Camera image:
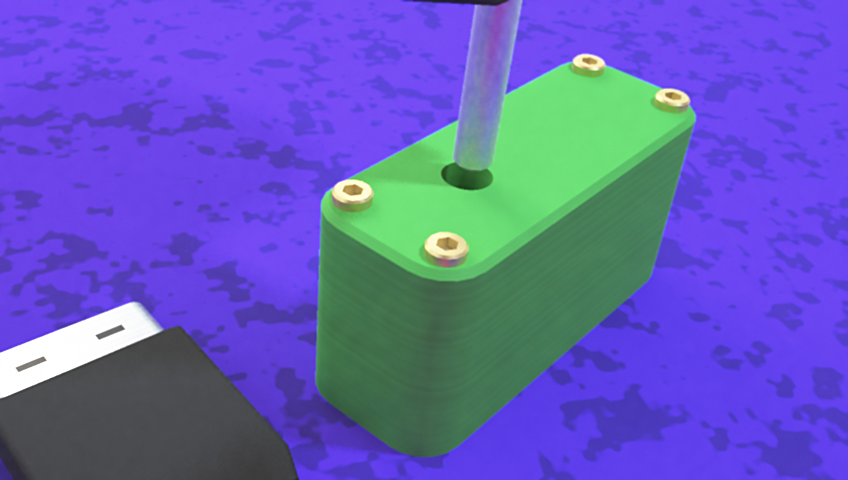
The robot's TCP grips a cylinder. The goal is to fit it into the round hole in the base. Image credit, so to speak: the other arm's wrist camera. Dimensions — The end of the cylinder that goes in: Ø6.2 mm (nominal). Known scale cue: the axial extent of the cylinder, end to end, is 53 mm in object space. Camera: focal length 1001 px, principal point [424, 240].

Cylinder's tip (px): [472, 164]
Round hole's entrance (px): [467, 175]
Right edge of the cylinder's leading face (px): [485, 166]
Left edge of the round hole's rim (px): [441, 172]
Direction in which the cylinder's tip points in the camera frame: [-0.11, 0.78, 0.62]
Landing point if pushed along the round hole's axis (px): [470, 177]
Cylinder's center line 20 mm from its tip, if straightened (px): [488, 44]

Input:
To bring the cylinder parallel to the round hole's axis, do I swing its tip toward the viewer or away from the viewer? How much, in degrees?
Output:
Toward, 2°

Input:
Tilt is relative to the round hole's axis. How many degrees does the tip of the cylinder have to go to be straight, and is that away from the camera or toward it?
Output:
2°, toward the camera

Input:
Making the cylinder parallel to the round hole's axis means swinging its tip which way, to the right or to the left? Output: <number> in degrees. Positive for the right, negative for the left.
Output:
+1

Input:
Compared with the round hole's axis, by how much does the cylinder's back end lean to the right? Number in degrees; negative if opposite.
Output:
+1
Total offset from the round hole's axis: 0.7 mm
